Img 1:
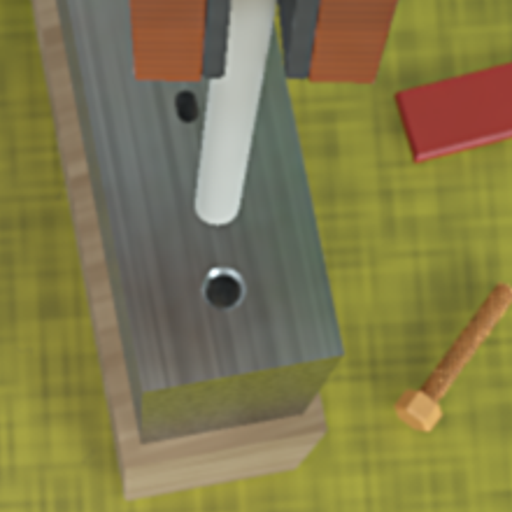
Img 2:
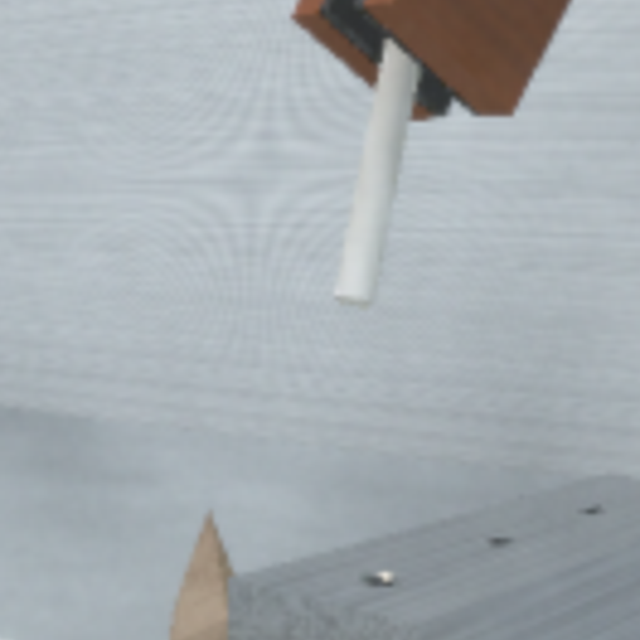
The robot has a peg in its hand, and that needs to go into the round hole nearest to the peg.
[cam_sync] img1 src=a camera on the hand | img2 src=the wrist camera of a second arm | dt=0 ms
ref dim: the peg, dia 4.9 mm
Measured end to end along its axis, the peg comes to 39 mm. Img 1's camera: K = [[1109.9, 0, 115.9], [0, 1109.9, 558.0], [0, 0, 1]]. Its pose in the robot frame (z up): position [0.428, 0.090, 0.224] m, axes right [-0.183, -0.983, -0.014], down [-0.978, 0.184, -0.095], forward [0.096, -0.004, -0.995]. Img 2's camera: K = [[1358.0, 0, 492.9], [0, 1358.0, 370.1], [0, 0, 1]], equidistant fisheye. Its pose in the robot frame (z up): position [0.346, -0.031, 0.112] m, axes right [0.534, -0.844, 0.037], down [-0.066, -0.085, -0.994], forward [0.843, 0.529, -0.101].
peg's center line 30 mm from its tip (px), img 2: (400, 68)
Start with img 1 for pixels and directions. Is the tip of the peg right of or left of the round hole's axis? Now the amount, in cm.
left, 0.31 cm
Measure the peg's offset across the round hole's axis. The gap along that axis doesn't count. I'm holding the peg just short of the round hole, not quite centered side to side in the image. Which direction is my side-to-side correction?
Rightward.
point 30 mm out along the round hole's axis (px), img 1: (244, 203)
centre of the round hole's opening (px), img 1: (223, 289)
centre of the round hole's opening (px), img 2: (380, 579)
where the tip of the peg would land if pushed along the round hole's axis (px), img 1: (198, 305)
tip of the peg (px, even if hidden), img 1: (216, 208)
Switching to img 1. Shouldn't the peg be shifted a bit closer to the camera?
No
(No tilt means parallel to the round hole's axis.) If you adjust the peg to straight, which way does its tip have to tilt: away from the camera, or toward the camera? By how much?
Away from the camera, 11 degrees
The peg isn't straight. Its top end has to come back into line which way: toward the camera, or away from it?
toward
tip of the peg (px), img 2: (352, 304)
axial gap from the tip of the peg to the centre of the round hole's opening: 3.40 cm
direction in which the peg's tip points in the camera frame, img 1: [0.00, 0.29, 0.96]
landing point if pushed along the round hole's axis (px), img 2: (346, 576)
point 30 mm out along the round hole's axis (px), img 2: (386, 338)
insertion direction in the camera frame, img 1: [0.01, 0.09, 1.00]
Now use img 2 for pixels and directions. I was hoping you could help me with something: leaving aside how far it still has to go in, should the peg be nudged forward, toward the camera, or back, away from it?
forward
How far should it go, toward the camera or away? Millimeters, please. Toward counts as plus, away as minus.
+1.2 mm
